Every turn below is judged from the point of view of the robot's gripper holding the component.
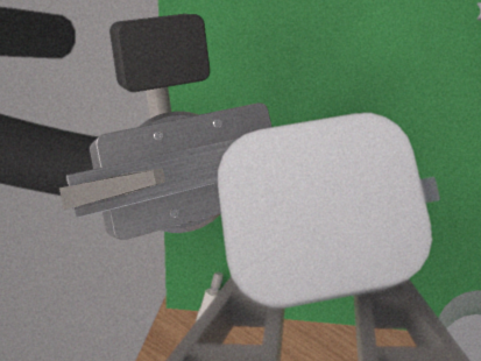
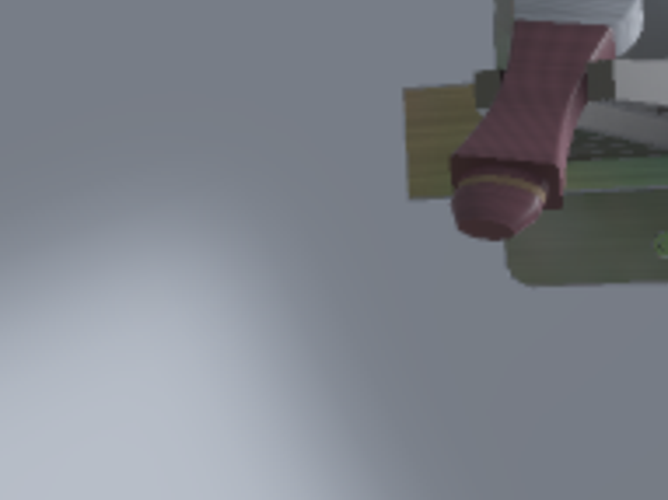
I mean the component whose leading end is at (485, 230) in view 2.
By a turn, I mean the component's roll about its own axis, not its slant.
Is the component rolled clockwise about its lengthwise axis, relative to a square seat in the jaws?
No
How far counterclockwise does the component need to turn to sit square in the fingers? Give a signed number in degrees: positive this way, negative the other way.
-11
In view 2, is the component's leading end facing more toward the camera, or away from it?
Toward
